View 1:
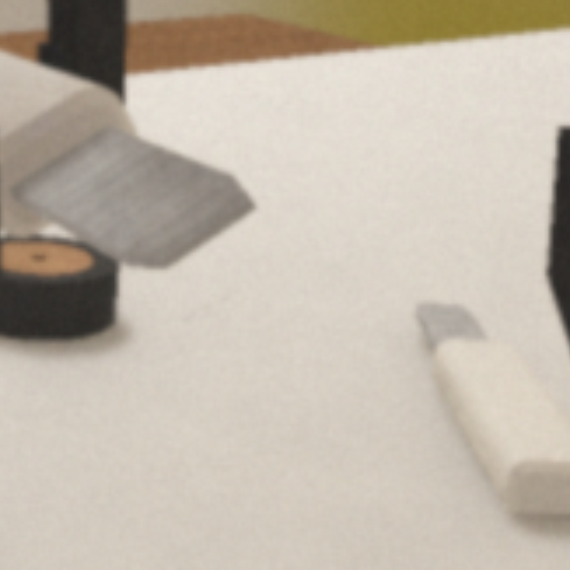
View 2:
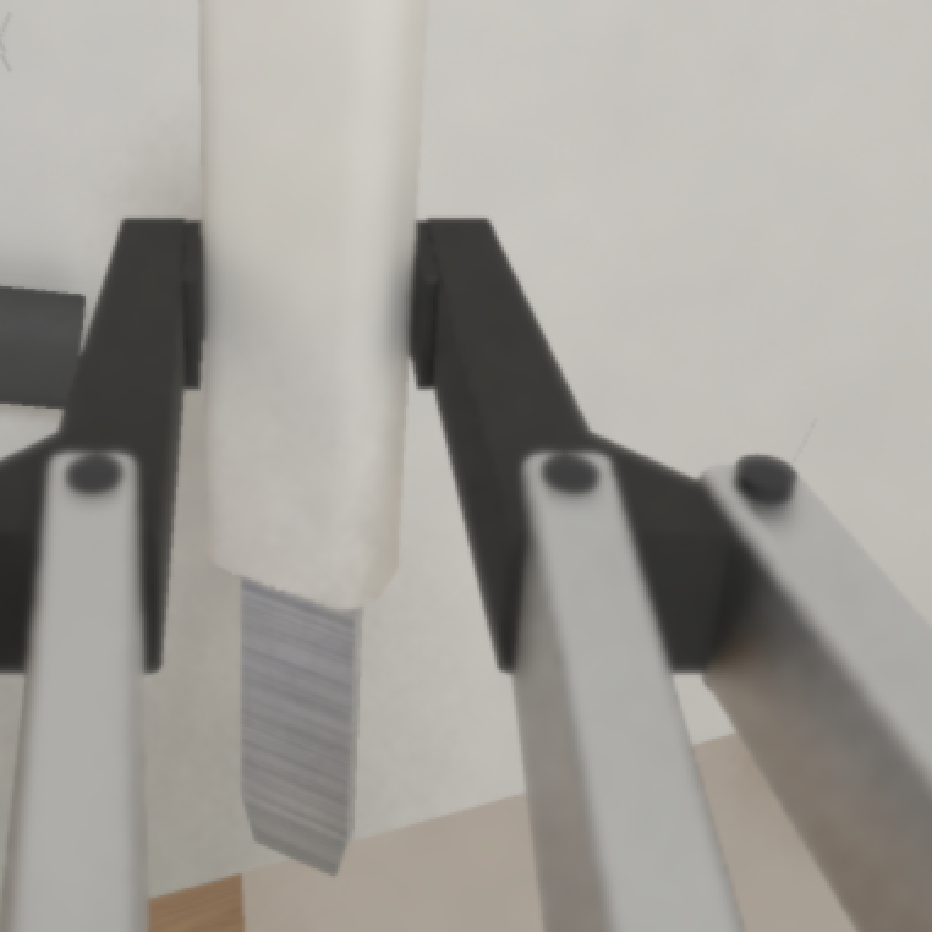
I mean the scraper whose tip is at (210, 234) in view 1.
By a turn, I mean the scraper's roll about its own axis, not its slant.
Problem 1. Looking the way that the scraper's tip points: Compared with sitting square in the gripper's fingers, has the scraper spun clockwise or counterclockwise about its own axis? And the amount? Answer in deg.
28° clockwise

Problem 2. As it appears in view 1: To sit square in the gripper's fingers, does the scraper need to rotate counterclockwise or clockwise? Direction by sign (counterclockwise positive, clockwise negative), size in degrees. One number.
-28

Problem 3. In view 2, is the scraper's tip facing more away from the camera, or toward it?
away
